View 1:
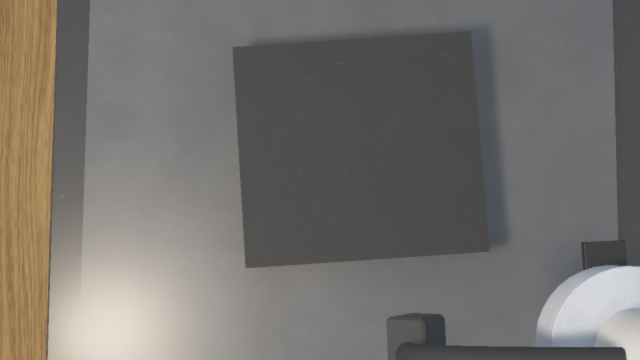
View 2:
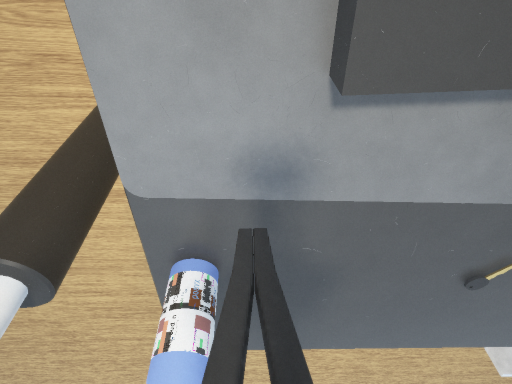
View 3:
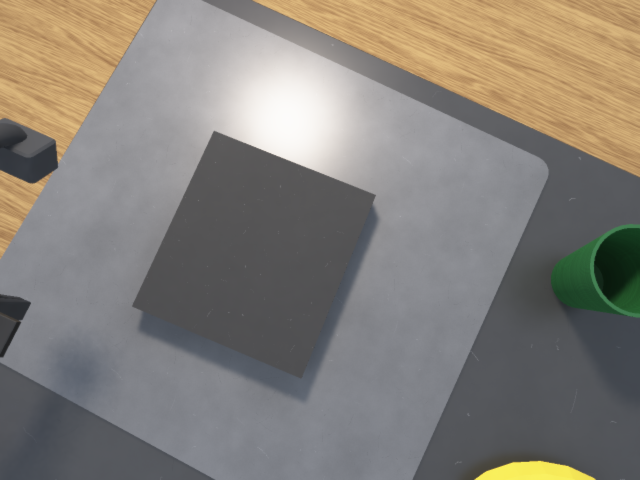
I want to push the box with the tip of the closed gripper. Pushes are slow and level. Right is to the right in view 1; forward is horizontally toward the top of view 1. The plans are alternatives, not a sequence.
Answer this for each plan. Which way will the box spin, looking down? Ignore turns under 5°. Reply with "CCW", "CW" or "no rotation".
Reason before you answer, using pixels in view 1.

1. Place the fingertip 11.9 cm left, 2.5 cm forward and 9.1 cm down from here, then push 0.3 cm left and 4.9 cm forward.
Center of mass: (358, 150)
Path: (373, 285) to (368, 221)
Looking along the push, its line passes 0.4 cm right of the center of mass.
That leaves almost no lever to turn it.
Answer: no rotation

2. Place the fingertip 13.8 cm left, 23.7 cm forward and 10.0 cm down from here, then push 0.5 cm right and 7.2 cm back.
Center of mass: (358, 150)
Path: (347, 18) to (353, 106)
Looking along the push, its line passes 0.1 cm right of the center of mass.
That leaves almost no lever to turn it.
Answer: no rotation

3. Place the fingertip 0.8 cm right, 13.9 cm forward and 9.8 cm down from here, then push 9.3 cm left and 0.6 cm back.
Center of mass: (358, 150)
Path: (532, 139) to (414, 147)
The line of the push goes through the center of mass.
That leaves almost no lever to turn it.
Answer: no rotation

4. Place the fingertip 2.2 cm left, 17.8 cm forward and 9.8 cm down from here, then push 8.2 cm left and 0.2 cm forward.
Center of mass: (358, 150)
Path: (492, 90) to (389, 88)
Looking along the push, its line passes 5.1 cm right of the center of mass.
Pushing on the right turns it counterclockwise.
Answer: CCW

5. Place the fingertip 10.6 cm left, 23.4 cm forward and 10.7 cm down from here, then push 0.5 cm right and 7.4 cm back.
Center of mass: (358, 150)
Path: (386, 24) to (393, 114)
Looking along the push, its line passes 3.1 cm left of the center of mass.
Pushing on the left turns it clockwise.
Answer: CW
